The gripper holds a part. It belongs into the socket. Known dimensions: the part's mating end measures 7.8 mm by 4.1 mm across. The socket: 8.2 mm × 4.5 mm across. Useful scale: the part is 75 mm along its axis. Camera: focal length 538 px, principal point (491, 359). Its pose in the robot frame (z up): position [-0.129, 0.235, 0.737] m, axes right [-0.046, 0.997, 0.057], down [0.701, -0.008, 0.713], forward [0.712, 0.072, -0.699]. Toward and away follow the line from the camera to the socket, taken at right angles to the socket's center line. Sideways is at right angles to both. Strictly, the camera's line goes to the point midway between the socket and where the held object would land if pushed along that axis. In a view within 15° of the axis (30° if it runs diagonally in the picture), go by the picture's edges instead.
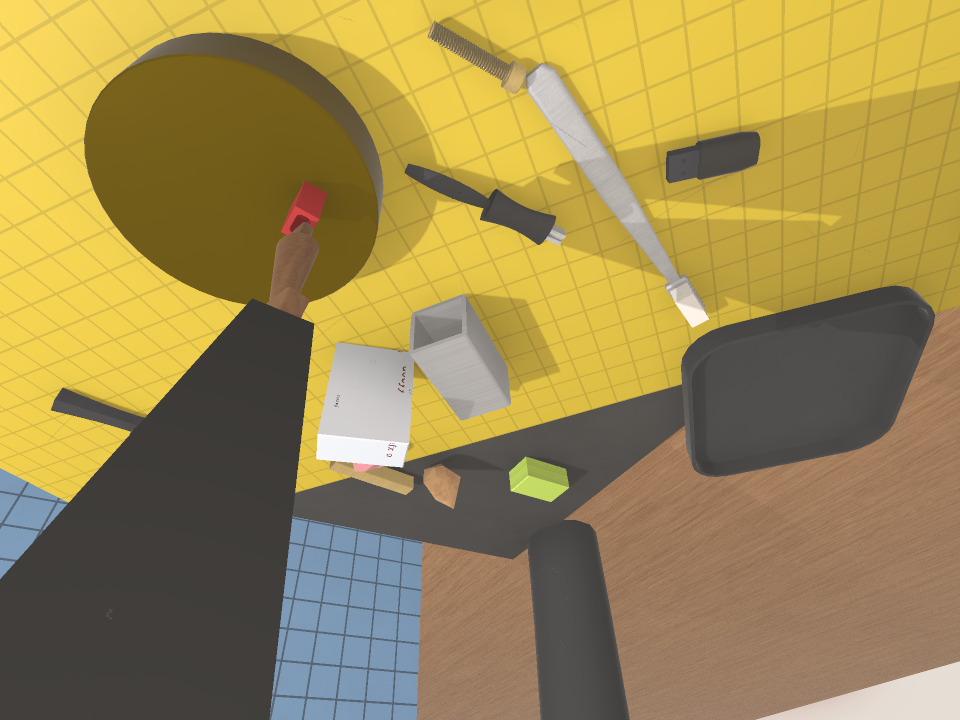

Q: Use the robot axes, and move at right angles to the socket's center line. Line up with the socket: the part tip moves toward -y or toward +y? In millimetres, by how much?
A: 0.9 mm -y
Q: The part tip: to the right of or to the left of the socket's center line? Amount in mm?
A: 1.4 mm right
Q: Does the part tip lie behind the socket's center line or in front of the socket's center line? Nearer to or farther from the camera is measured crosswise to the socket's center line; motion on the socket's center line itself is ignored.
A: behind
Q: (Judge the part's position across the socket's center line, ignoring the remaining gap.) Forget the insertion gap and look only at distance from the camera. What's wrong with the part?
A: Too far from the camera.
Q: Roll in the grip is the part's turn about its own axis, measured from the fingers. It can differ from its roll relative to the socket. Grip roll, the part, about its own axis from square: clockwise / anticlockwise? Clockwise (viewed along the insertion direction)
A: clockwise
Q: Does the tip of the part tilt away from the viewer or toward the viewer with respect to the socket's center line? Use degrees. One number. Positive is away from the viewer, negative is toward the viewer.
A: -5
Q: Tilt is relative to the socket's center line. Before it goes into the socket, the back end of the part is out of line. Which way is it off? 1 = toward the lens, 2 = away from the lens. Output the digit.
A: 2
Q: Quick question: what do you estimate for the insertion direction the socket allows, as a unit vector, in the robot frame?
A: [0.00, 0.00, -1.00]
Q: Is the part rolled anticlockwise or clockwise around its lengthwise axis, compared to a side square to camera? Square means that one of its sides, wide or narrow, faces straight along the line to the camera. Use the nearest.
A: clockwise
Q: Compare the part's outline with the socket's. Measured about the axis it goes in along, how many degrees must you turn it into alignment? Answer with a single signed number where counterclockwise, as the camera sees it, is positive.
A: +14 degrees
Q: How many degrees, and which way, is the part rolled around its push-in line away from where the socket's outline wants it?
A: 14° clockwise.
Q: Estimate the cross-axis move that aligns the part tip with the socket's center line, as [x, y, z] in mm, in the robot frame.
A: [-1.4, -0.9, 0.0]
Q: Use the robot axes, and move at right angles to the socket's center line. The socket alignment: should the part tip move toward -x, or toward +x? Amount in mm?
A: 1.4 mm -x
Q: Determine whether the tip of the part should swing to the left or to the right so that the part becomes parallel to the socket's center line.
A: right
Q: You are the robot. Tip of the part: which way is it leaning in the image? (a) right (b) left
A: b
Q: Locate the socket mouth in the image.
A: (299, 225)
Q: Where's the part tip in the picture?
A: (303, 229)
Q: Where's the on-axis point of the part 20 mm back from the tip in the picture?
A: (292, 268)
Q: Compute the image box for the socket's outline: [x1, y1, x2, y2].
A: [290, 215, 309, 235]
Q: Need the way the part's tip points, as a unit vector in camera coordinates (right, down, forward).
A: [-0.04, -0.78, 0.63]
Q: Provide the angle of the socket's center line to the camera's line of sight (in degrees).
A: 35
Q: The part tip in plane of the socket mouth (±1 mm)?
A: yes
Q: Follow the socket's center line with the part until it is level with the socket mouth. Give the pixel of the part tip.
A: (303, 229)
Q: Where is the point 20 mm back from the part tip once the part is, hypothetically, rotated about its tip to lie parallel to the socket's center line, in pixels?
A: (291, 263)
